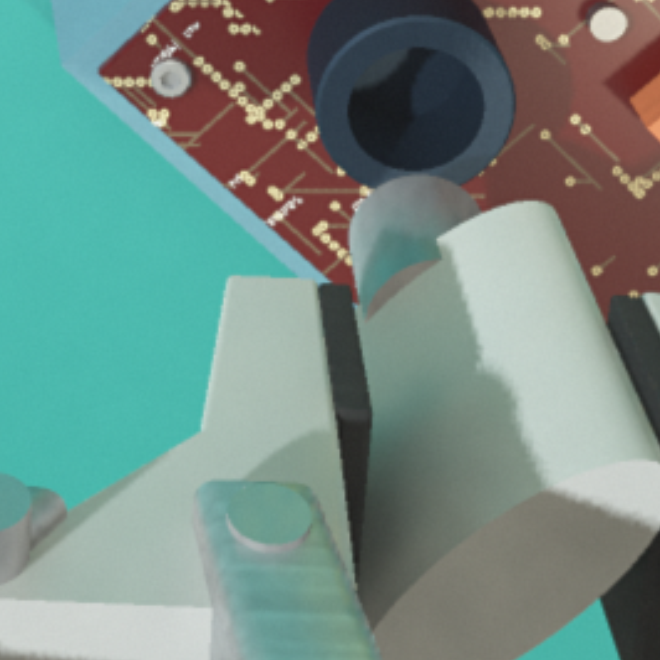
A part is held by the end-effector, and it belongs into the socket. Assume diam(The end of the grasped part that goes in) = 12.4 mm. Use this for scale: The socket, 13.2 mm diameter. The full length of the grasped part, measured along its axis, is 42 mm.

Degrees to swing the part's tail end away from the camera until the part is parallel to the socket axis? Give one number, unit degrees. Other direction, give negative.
0
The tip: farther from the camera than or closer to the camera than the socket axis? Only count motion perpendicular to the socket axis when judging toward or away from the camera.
Farther
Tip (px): [416, 232]
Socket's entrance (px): [416, 110]
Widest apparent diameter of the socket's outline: 137 px
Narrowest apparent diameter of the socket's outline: 122 px
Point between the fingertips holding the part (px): [465, 409]
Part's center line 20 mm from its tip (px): [453, 372]
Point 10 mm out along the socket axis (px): [432, 161]
